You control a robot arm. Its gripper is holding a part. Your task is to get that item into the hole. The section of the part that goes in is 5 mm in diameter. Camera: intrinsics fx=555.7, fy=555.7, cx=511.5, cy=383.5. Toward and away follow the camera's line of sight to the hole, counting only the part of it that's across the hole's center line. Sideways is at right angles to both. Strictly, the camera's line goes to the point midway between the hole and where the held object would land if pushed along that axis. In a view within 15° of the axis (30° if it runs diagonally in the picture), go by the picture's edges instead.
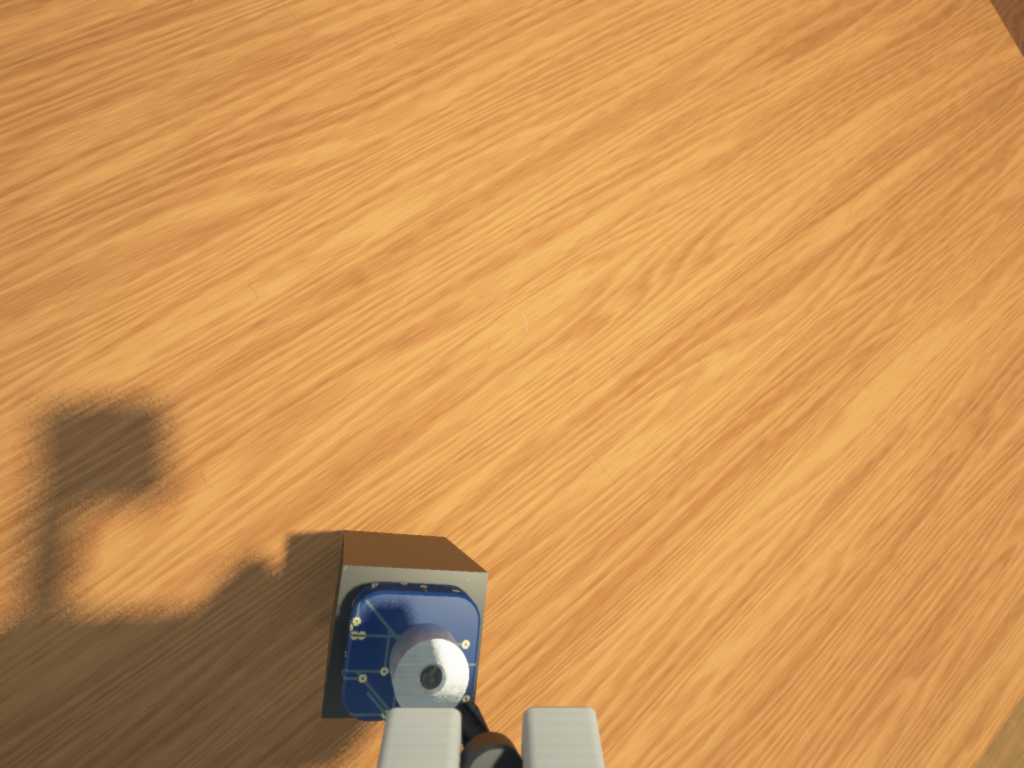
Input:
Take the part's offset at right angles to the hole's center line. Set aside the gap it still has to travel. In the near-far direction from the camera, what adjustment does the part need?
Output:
Move it farther from the camera.
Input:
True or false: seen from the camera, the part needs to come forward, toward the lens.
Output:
False
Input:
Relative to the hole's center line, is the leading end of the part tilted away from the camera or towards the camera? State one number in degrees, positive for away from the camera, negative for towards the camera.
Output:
1.5
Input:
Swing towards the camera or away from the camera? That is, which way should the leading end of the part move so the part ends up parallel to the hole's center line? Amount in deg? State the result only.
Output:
towards, 1.5 deg
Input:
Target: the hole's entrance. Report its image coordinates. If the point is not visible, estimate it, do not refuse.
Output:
(431, 678)
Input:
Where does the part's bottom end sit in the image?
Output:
(466, 715)
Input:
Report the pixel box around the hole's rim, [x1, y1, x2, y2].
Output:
[420, 666, 443, 690]
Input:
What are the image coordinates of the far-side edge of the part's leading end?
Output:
(471, 727)
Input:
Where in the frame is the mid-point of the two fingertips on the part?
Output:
(491, 743)
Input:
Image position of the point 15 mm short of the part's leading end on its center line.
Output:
(483, 756)
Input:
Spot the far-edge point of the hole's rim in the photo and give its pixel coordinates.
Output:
(436, 689)
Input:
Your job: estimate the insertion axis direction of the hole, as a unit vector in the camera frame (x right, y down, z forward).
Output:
[-0.28, 0.12, 0.95]
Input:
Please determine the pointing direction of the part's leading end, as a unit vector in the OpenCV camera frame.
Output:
[-0.26, 0.14, 0.95]
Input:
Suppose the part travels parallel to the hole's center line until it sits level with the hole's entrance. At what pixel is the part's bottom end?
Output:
(436, 649)
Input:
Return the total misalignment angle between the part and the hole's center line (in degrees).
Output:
1.6 deg
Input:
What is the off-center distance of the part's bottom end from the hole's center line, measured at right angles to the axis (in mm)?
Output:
6.6 mm
